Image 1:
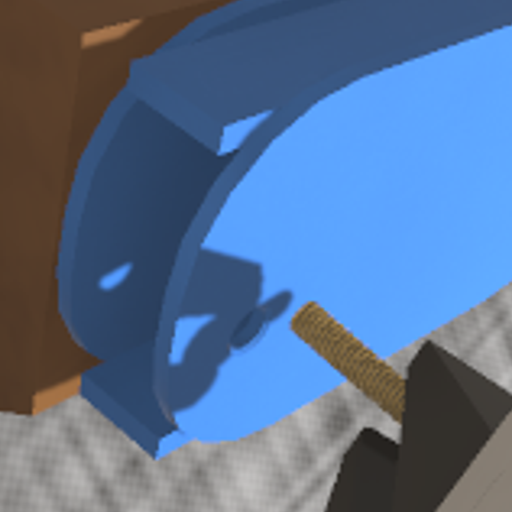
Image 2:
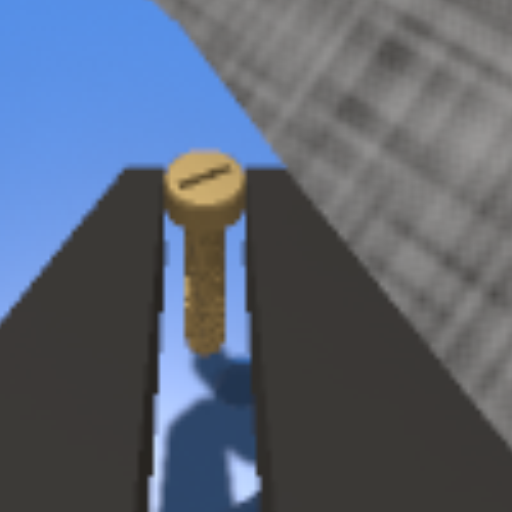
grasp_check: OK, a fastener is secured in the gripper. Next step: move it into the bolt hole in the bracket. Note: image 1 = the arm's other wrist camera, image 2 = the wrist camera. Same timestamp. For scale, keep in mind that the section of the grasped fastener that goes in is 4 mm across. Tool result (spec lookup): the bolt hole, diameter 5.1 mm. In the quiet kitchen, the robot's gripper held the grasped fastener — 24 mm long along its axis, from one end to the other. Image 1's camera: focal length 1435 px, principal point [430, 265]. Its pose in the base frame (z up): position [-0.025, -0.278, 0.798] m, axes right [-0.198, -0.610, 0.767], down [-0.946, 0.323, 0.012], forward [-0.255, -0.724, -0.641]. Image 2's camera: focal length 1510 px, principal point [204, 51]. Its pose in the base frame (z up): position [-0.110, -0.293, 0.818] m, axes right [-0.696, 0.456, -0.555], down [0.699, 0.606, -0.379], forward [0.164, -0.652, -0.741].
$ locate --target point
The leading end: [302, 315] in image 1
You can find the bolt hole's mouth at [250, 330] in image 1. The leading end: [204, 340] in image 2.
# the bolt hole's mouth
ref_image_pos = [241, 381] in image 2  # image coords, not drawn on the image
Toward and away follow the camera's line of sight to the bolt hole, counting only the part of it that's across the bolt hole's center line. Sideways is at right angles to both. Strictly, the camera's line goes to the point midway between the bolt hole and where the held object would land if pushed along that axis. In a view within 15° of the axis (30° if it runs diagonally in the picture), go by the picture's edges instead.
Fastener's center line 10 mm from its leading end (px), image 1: [373, 376]
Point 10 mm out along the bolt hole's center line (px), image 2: [235, 324]
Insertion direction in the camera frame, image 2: [0.08, 0.70, 0.71]
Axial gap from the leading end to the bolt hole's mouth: 2.3 mm
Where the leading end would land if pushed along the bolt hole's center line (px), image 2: [206, 353]
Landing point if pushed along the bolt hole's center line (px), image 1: [286, 302]

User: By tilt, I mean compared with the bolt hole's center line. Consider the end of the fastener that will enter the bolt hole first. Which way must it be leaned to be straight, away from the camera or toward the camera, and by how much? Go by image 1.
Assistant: Away from the camera, 5°

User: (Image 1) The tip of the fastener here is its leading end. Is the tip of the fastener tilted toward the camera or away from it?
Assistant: toward

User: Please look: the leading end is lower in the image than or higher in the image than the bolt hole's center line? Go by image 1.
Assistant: Higher

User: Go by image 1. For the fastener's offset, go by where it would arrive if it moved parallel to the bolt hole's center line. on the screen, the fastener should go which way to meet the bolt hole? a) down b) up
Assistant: a

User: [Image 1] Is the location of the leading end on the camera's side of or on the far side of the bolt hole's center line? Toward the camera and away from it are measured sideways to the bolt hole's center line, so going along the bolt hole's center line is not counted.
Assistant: Far side

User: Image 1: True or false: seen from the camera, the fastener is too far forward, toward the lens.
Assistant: False

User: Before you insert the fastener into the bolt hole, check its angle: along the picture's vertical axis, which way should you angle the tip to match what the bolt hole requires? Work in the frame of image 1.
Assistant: Down
